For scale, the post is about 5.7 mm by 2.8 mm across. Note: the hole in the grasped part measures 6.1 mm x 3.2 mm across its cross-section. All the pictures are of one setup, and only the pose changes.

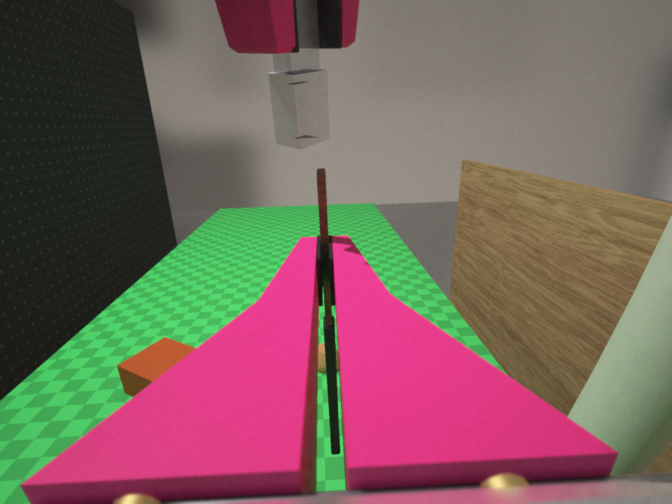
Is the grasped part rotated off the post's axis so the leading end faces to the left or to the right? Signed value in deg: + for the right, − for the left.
0
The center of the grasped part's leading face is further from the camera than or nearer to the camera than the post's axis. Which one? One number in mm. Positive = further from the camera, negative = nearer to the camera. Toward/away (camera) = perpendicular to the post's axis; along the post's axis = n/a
0.0
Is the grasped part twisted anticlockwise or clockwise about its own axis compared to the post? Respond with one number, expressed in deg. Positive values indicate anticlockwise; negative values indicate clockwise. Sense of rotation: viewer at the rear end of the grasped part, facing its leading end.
-41
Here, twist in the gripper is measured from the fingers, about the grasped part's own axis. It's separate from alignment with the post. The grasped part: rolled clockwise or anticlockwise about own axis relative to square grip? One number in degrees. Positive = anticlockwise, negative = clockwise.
0
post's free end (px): (320,170)
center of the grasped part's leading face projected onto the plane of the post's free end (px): (305,171)

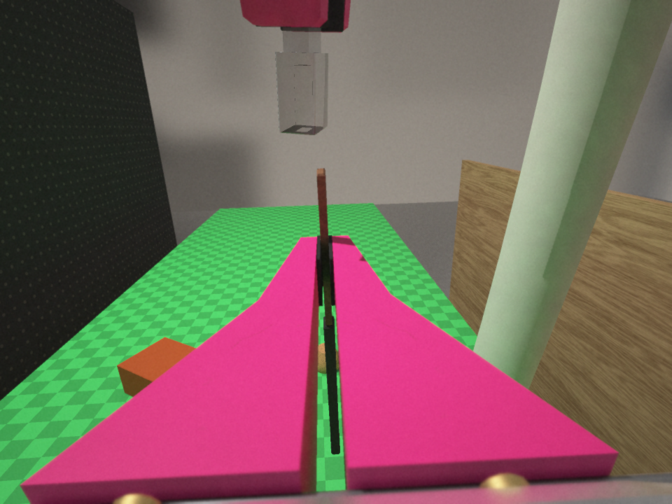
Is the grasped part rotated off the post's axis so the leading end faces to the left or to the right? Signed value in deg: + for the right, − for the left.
-3
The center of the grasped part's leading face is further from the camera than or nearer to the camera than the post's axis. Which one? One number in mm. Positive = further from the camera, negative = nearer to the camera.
-4.8
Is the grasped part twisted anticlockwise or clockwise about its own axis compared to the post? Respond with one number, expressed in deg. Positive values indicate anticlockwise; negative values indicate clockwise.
-15
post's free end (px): (320,170)
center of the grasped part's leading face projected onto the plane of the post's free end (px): (307,177)

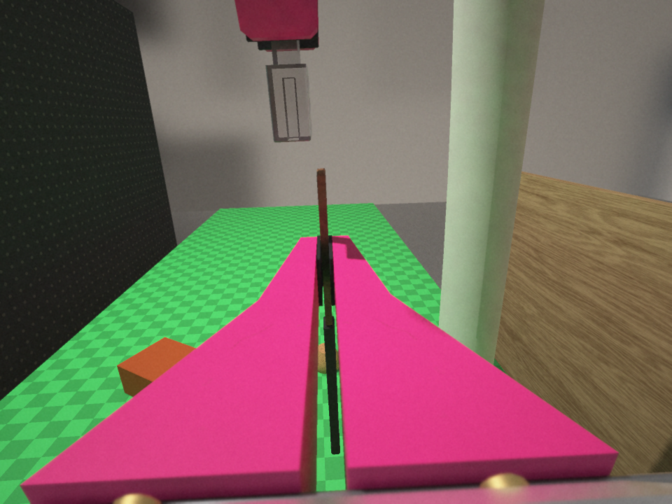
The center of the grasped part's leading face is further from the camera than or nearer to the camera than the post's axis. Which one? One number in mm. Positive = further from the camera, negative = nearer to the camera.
-2.1
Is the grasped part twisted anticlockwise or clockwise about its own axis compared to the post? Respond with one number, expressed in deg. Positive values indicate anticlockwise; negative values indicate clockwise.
0
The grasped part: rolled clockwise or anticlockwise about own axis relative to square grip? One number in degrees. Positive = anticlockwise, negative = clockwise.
0
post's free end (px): (320,170)
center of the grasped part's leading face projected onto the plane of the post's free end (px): (297,174)

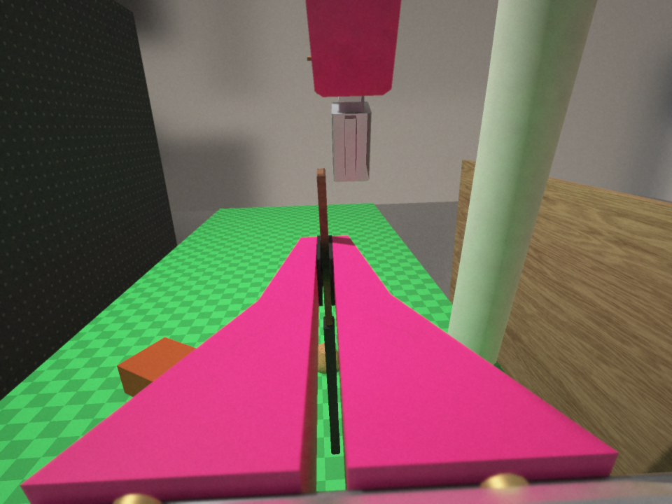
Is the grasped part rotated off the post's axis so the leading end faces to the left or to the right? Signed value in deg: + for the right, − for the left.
0
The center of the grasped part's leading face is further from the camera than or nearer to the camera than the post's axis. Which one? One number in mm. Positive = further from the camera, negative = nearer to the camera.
-4.6
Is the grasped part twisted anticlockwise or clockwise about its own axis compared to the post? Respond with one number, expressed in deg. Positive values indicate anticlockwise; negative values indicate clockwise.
-2
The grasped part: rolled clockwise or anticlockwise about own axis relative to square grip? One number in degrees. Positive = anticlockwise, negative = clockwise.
0
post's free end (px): (320,170)
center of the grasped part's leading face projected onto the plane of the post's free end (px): (350,175)

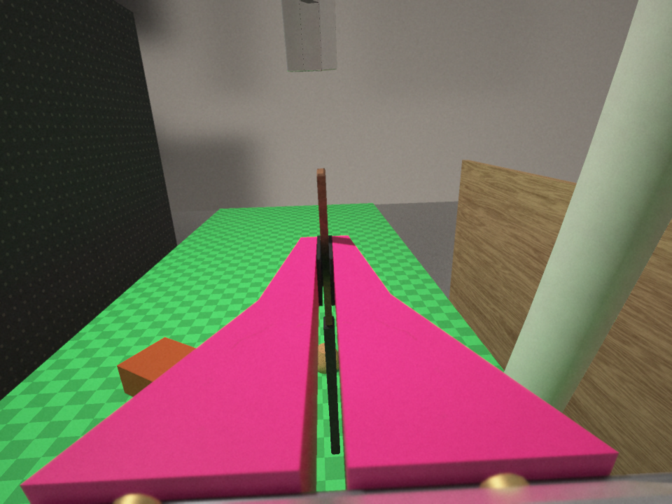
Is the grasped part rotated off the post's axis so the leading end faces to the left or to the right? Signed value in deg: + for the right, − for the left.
0
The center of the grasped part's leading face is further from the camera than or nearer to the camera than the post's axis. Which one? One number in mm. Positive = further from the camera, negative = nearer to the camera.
3.9
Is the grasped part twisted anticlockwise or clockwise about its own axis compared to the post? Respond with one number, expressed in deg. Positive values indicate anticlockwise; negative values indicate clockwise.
-20
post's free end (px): (320,170)
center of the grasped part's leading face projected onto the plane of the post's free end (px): (318,166)
